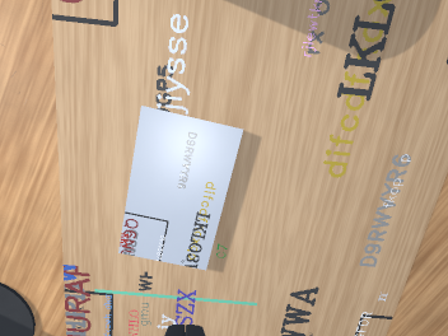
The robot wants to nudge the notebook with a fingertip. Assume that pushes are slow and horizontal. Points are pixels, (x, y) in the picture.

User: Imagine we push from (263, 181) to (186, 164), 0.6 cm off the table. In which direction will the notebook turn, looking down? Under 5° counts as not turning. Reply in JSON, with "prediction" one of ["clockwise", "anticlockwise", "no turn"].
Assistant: {"prediction": "anticlockwise"}

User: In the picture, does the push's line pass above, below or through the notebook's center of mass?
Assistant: Above it

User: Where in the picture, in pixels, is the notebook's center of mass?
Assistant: (176, 194)
